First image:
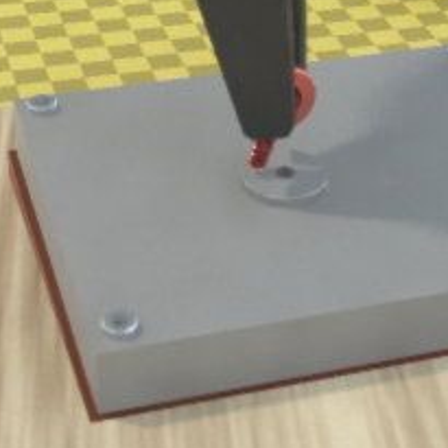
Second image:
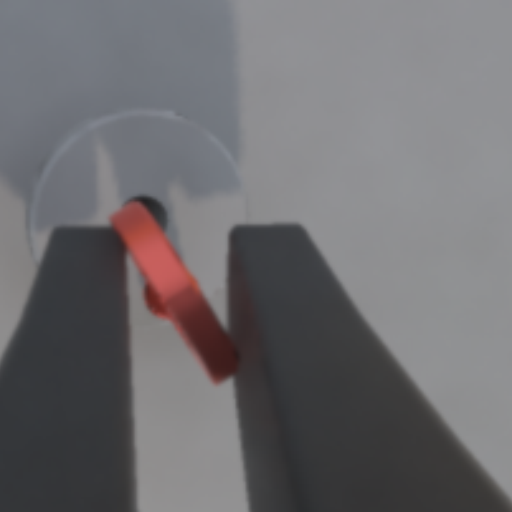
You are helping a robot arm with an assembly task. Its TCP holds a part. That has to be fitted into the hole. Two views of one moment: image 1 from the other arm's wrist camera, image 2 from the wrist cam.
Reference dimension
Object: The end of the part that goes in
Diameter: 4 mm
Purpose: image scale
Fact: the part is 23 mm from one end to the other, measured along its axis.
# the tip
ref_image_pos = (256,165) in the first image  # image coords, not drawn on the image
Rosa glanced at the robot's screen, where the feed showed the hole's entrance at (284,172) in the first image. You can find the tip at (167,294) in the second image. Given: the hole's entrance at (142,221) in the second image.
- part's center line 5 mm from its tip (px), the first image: (264,144)
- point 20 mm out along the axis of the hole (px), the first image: (289,88)
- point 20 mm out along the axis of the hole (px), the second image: (210,276)
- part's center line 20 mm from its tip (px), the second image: (178,291)
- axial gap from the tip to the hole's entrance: 1.8 mm
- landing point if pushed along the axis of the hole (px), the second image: (162,288)
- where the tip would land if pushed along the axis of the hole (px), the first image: (256,172)
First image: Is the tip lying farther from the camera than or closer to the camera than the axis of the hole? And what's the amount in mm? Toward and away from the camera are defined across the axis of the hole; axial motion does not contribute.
closer, 0.5 mm
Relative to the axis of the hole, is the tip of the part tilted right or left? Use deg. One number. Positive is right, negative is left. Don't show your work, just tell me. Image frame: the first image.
-16
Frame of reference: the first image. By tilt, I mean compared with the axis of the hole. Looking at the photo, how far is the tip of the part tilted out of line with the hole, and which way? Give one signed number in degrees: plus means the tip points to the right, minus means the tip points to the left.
-16°
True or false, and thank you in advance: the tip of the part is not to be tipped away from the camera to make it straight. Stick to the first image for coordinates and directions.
False
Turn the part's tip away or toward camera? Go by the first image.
away
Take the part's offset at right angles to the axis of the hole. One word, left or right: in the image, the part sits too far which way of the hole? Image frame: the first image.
left
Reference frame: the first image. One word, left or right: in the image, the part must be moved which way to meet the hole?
right
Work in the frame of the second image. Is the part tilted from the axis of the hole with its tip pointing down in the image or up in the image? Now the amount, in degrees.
down, 14°
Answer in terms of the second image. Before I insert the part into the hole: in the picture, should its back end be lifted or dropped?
Dropped
